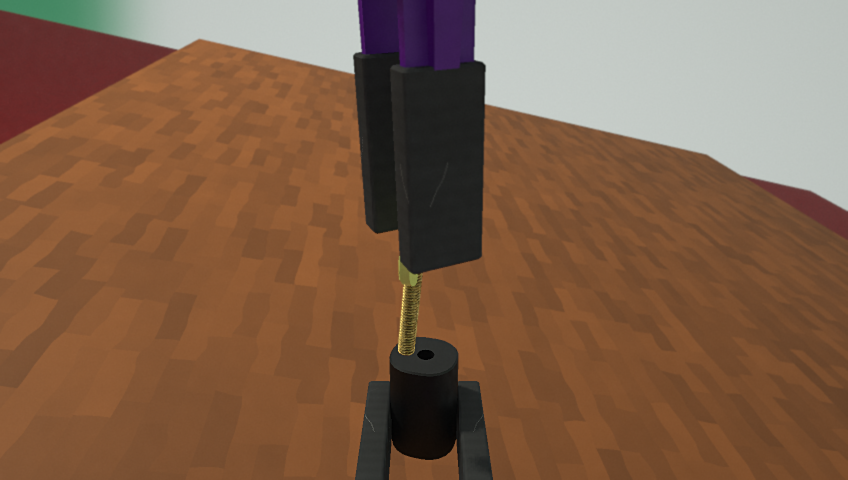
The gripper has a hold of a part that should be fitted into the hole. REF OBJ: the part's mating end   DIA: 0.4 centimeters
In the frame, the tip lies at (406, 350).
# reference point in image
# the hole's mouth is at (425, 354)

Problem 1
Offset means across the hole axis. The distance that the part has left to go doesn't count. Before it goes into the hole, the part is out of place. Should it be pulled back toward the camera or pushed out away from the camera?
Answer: Pushed out

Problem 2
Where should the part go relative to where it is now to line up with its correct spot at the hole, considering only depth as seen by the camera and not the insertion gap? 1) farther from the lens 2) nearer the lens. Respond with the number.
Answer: 1

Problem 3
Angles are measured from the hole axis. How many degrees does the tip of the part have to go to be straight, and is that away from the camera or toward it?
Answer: 4°, toward the camera

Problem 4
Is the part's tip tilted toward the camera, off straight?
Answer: No.

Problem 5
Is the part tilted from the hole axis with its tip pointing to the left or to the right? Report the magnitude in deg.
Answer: left, 5°

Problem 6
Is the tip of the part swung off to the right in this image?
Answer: No.
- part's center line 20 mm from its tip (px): (413, 278)
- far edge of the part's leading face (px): (406, 345)
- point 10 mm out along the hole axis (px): (425, 322)
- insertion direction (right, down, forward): [0.00, 0.91, 0.40]
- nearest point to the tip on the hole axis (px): (425, 319)
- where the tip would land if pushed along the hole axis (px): (406, 388)
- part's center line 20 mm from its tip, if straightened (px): (404, 274)
